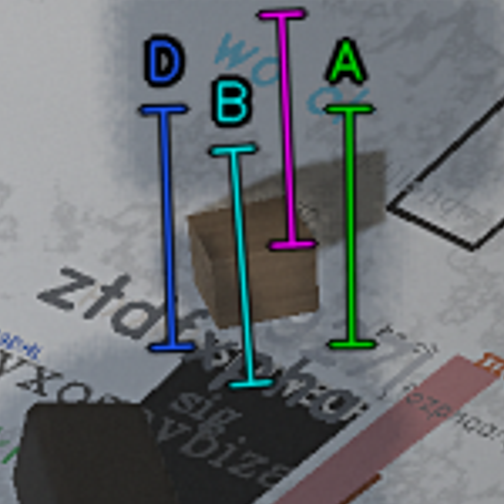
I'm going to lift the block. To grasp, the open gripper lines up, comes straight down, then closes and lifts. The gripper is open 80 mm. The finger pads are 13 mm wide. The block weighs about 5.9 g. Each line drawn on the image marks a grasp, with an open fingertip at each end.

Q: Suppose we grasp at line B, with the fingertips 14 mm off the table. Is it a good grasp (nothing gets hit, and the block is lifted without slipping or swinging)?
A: Yes
